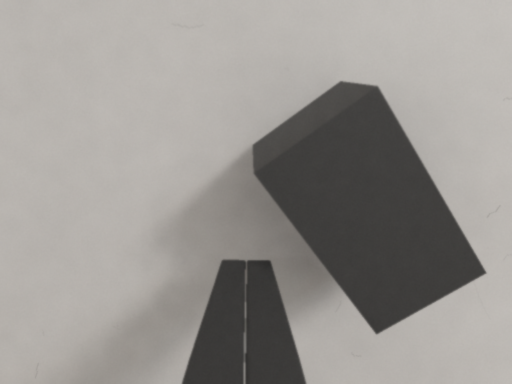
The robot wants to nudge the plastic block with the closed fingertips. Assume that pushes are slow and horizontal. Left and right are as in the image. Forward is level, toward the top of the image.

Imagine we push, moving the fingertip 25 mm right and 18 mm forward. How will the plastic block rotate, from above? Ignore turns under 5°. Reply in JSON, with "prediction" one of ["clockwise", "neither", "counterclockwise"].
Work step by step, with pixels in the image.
The push goes from [246, 275] to [341, 214].
In the image, it goes mostly right.
The center of mass is at [357, 202].
The push's line passes through the center of mass.
Pushing right, through the center of mass, slides it with almost no turn.
Answer: {"prediction": "neither"}
